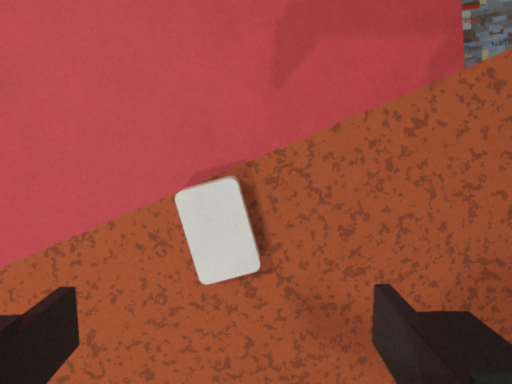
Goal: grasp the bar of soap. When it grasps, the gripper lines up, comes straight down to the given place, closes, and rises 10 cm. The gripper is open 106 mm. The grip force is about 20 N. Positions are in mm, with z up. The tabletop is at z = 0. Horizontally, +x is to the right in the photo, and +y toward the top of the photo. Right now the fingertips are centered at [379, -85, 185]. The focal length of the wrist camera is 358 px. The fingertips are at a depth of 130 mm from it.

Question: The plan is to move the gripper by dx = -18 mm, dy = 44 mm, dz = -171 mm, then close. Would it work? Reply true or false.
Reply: false
